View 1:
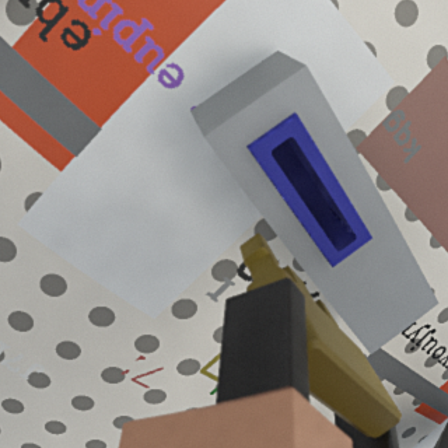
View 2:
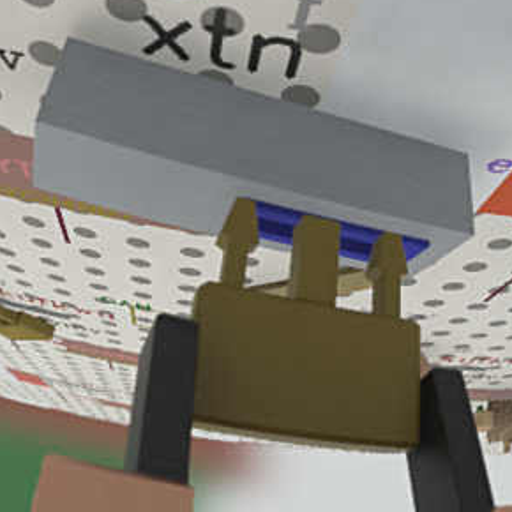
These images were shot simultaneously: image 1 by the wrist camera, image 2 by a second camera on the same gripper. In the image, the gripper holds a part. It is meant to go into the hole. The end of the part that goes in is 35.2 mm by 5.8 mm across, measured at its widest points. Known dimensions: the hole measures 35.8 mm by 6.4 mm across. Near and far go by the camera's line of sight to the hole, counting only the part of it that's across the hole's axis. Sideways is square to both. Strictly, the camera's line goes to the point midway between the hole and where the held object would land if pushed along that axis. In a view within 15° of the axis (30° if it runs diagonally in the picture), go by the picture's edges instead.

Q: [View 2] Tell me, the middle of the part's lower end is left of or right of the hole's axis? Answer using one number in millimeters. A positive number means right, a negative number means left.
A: -2.3
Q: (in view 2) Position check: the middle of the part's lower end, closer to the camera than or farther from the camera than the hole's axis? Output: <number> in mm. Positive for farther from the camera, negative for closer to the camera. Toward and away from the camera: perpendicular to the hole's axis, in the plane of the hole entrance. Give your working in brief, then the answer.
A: View 2: leading end at (317, 223), hole at (327, 240)
View 1: leading end at (285, 278), hole at (317, 198)
Let g be the gap along the axis, d the offset away from view 2's camera, and s the offset to the right in view 2
s ≈ -2.3 mm
In view 2 it looks -3.0 mm out along the axis: 0.91 g + 0.42 d = -3.0
In view 1 it looks -18.7 mm across the axis (right is positive): 0.96 d - 0.27 s = -18.7
Solving: g = 6.0 mm, d = -20.1 mm
Final answer: -20.1
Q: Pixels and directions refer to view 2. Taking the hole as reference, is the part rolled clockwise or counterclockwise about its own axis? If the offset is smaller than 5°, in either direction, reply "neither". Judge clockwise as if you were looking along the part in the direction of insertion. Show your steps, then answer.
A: Across its leading end, its midline runs from (232, 203) to (395, 240)
Matched to the hole, that would run from (234, 201) to (393, 242)
So it's rolled about 3° counterclockwise
Final answer: neither
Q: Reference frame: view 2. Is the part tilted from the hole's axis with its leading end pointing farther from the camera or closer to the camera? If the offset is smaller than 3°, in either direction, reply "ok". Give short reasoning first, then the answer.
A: If it were straight, the part would be seen about 63° from end-on
It's seen about 61° from end-on
Its back end leans 63 - 61 = 2° closer to the camera, so its leading end points farther from the camera
Final answer: ok
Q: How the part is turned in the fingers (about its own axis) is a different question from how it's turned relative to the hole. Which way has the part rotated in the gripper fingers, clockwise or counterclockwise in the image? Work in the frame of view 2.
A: Counterclockwise
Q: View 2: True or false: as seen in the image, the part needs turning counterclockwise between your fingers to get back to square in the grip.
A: False
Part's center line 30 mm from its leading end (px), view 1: (331, 365)
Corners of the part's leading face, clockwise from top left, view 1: (238, 247), (258, 232), (325, 305), (308, 318)
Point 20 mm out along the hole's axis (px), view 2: (322, 329)
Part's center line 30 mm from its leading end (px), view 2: (303, 384)
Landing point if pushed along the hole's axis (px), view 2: (318, 194)
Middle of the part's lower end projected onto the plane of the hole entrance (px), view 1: (277, 265)
